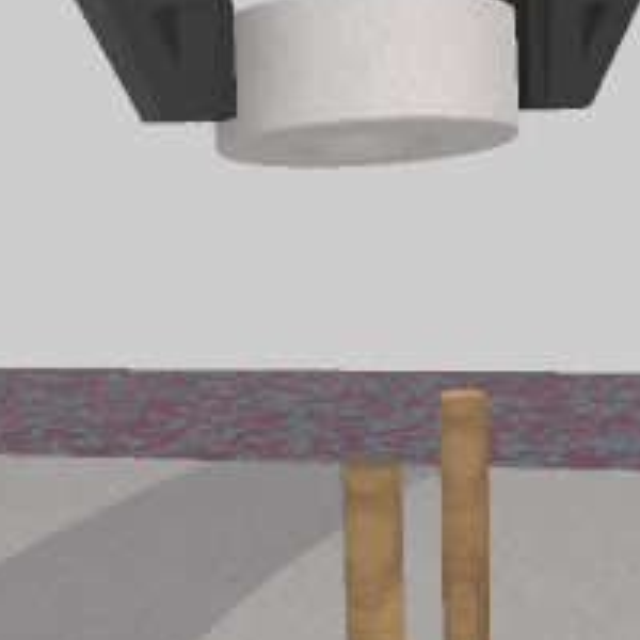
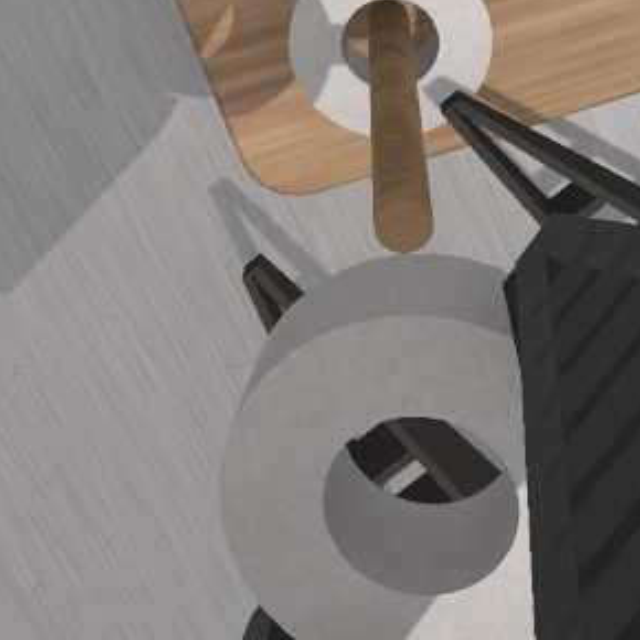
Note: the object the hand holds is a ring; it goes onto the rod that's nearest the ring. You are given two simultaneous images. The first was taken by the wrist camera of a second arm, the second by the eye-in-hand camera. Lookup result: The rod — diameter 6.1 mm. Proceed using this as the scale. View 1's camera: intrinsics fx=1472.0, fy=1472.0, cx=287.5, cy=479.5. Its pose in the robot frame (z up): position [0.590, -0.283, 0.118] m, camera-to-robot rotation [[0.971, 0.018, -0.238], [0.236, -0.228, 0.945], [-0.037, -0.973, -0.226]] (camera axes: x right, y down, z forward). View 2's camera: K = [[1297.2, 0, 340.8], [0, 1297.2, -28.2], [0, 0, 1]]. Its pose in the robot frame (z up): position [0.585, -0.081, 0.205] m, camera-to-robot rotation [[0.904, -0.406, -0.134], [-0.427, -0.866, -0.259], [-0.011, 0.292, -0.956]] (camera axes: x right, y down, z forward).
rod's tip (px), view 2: (403, 226)
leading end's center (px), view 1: (367, 145)
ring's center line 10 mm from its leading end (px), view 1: (362, 39)
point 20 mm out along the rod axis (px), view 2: (411, 336)
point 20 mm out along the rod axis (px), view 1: (366, 264)
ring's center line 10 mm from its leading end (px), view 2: (421, 497)
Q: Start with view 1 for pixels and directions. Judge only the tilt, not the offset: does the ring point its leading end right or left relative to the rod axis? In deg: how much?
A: right, 1°
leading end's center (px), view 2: (428, 424)
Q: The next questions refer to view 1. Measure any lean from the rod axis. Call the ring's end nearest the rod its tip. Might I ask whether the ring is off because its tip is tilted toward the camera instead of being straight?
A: Yes
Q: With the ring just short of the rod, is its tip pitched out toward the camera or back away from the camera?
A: Out toward the camera
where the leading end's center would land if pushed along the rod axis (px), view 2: (411, 231)
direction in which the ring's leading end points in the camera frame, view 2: [0.12, -0.18, 0.98]
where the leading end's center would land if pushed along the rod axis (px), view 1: (374, 465)
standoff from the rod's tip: 31 mm
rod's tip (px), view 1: (371, 463)
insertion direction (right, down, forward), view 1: [0.04, 0.97, 0.23]
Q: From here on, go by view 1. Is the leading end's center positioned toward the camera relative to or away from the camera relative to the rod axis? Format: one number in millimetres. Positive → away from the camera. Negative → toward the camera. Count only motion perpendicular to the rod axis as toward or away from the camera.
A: -1
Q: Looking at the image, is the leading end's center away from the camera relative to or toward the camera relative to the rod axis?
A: toward
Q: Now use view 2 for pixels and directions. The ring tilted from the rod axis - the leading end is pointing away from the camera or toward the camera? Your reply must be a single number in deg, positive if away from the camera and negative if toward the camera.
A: 7
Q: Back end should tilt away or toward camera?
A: away
